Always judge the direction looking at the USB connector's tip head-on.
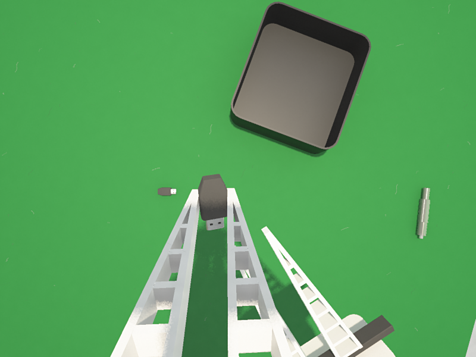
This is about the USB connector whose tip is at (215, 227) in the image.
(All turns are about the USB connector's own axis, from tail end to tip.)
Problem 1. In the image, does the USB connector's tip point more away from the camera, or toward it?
away

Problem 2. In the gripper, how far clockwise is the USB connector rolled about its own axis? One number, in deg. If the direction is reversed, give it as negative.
+13
